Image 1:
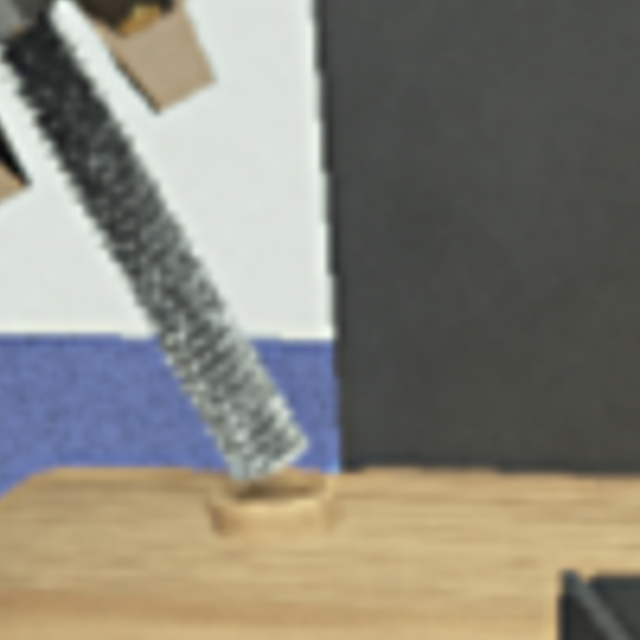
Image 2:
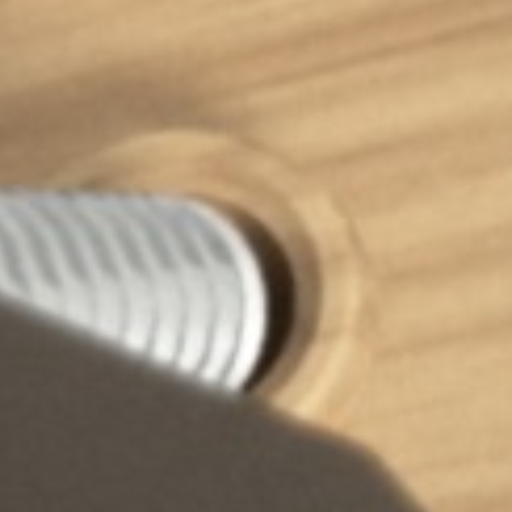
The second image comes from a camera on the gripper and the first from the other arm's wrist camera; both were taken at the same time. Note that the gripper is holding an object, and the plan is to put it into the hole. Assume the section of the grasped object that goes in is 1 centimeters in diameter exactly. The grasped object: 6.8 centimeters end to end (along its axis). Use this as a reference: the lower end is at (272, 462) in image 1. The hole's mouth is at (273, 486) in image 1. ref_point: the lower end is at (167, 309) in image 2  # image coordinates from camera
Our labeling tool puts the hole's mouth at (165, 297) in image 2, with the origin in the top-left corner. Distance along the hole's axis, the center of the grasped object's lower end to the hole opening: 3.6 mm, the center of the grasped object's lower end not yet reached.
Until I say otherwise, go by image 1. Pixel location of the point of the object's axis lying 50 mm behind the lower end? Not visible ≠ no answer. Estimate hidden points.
(56, 88)

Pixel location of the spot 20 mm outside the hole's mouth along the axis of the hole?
(261, 323)

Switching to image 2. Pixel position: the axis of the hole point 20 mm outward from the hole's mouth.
(27, 161)

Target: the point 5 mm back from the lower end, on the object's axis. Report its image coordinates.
(94, 309)

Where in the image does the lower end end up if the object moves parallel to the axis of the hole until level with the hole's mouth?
(190, 331)

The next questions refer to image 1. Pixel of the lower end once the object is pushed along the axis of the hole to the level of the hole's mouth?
(274, 491)

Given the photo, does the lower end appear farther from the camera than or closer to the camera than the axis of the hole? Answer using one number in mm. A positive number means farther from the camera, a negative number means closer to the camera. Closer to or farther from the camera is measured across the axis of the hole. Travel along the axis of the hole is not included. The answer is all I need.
-1.9

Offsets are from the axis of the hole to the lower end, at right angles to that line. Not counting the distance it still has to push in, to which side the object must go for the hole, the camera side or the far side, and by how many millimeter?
To the far side, 1.9 mm.

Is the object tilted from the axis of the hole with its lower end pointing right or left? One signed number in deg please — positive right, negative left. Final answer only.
25

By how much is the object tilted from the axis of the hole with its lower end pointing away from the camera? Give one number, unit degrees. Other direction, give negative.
0
